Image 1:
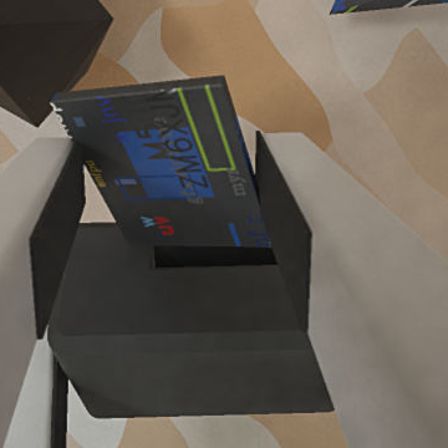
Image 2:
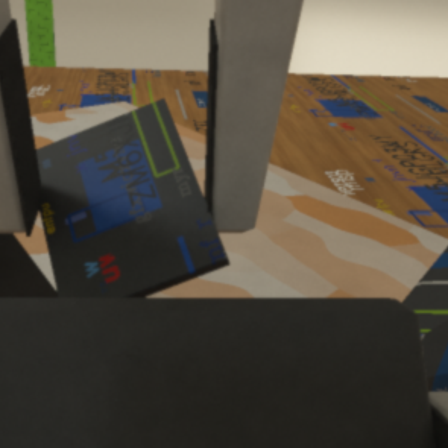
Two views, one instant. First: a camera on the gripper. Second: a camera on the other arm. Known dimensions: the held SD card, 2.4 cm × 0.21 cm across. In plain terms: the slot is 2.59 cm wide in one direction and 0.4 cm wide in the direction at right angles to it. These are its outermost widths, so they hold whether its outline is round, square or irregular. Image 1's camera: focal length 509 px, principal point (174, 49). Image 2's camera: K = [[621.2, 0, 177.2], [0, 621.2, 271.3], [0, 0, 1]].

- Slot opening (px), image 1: (230, 252)
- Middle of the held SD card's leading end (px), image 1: (198, 241)
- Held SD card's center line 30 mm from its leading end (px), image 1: (137, 100)
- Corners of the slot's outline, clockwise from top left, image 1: (153, 242), (305, 239), (310, 262), (153, 266)
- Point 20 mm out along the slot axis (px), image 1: (241, 190)
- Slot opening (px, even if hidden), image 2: (187, 324)
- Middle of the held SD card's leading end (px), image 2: (147, 293)
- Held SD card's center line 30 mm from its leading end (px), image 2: (99, 137)
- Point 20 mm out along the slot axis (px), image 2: (187, 189)
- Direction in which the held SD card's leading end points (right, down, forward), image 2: [0.28, 0.82, -0.50]
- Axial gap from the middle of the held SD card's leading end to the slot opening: 4.3 mm
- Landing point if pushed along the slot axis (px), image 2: (146, 324)
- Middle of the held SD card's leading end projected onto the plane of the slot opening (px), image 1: (197, 252)
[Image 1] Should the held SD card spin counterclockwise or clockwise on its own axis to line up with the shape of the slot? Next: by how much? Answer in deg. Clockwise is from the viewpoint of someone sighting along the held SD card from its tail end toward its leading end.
Counterclockwise, 12°
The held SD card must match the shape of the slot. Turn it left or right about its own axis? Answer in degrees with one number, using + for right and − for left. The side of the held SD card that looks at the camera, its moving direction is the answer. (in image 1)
12
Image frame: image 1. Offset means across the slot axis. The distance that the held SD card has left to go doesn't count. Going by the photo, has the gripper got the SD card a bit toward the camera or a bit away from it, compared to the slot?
A bit toward the camera, 1.0 mm.
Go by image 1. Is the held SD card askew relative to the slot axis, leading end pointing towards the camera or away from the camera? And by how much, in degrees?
Towards, 9°
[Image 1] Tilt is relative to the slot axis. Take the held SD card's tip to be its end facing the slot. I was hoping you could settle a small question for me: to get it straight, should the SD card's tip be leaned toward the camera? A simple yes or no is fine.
No
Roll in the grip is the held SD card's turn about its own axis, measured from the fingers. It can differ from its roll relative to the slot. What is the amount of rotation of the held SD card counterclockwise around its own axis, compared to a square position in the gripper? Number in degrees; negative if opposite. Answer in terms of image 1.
-14
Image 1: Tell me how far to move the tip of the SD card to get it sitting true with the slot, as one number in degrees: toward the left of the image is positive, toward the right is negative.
18°
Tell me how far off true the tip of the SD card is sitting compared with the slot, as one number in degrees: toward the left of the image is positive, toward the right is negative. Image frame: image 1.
-18°
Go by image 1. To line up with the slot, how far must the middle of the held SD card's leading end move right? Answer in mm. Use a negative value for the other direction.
5.4
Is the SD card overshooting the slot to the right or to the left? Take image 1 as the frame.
left
